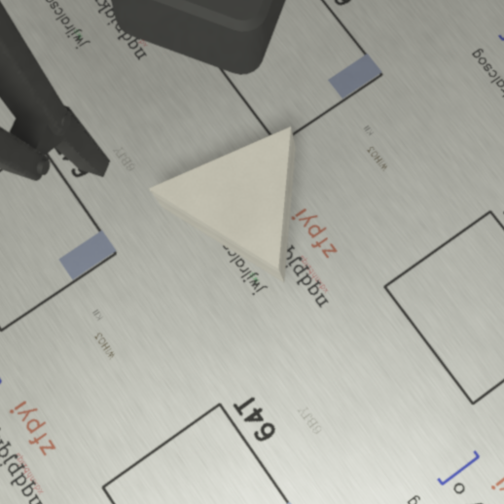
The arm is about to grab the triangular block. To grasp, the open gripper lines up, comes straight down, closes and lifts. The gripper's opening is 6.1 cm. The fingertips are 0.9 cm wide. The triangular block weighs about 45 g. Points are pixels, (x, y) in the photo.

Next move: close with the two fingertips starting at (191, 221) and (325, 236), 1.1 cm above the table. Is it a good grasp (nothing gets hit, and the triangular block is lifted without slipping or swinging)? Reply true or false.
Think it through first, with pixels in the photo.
Way in: a finger hits the triangular block at (184, 211).
Answer: false
